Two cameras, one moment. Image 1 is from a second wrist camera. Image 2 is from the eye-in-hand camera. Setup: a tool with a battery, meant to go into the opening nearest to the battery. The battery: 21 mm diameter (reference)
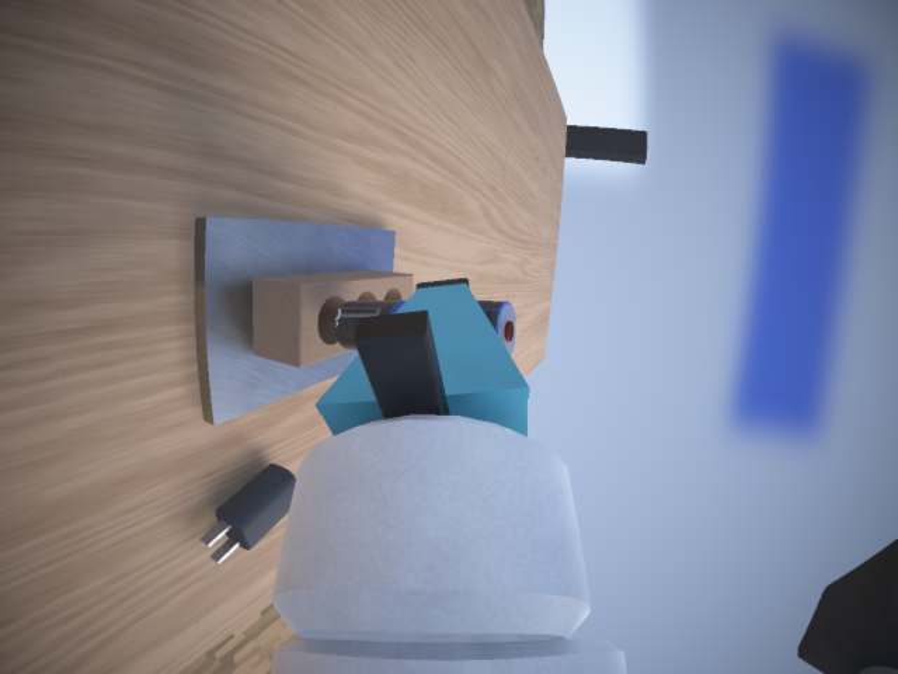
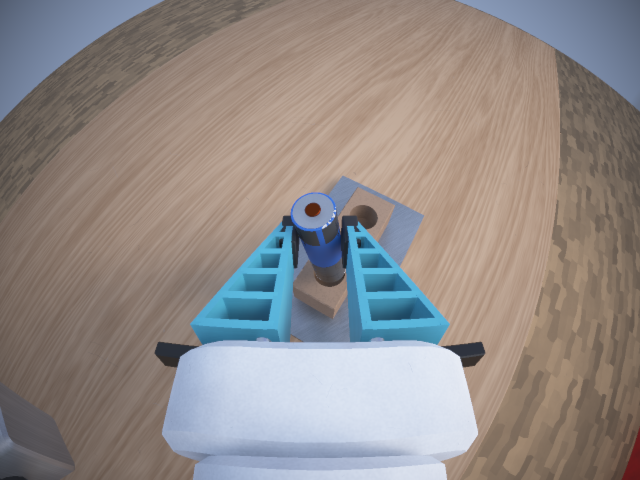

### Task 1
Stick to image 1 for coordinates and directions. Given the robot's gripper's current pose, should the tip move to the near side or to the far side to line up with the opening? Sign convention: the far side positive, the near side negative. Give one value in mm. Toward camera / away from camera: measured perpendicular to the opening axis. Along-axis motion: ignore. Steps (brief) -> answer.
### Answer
Image 1: tip at (350, 325), opening at (333, 320)
Image 2: tip at (330, 267), opening at (329, 271)
Let g be the gap along the axis, d the offset away from image 1's camera, and s the offset downward in image 1
s ≈ 0.8 mm
In image 1 it looks 7.5 mm out along the axis: 0.8 g + 0.6 d = 7.5
In image 2 it looks 0.4 mm across the axis (right is positive): 0.64 d + 0.77 s = 0.4
Solving: g = 9.6 mm, d = -0.3 mm
Answer: 0.3
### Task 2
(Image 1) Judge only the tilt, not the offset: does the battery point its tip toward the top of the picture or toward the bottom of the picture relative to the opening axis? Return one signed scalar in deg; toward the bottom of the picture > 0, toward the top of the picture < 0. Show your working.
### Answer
Tip at (350, 325)
50 mm back along its center line: (455, 329)
If it were straight, that would be at (459, 343)
The difference has a component of 13.9 px toward the top of the picture
At about 2.69 px/mm, that's 13.9 / 2.69 = 5.2 mm
Its rear end leans asin(5.2 / 50) = 6° that way, so its tip points toward the bottom of the picture
Answer: 6
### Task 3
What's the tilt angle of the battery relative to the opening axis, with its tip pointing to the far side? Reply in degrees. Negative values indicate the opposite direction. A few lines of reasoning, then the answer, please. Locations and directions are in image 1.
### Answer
If it were straight, the battery would be seen about 55° from end-on
It's seen about 50° from end-on
Its rear end leans 55 - 50 = 5° to the near side, so its tip points to the far side
Answer: 5
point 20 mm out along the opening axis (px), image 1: (371, 326)
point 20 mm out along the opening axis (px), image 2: (330, 260)
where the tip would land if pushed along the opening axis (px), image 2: (329, 273)
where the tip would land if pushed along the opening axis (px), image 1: (332, 322)
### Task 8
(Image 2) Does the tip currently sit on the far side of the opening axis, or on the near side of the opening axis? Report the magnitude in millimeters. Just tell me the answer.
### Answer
0.9 mm to the near side
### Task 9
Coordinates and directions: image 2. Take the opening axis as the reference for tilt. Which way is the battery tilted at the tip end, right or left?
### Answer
Right
